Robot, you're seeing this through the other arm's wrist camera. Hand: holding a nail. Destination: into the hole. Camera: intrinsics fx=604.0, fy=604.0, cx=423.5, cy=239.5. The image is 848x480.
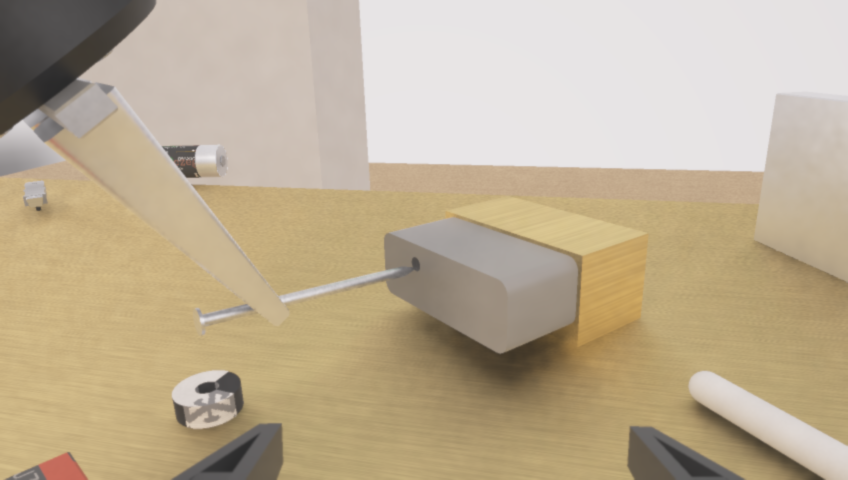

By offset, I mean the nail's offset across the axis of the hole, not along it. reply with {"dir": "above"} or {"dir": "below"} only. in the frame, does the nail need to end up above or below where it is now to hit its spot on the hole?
{"dir": "above"}
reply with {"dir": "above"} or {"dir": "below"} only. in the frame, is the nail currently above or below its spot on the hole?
{"dir": "below"}
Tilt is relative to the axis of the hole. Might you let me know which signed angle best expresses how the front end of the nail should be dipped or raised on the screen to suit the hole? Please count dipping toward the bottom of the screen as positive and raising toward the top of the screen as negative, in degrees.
-2°
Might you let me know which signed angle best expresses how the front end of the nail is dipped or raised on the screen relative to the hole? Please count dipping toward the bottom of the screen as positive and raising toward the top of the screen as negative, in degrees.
+2°
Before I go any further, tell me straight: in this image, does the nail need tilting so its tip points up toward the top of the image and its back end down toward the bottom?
Yes
